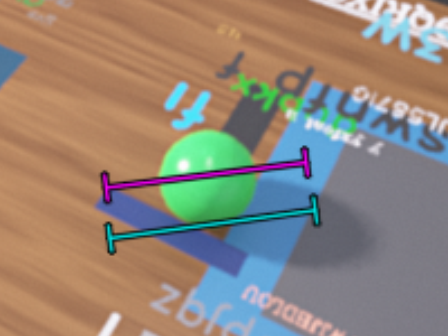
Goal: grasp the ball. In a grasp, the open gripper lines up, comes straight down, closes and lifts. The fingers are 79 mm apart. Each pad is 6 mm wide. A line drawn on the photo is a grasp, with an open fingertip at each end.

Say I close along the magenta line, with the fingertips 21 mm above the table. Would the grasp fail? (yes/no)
no
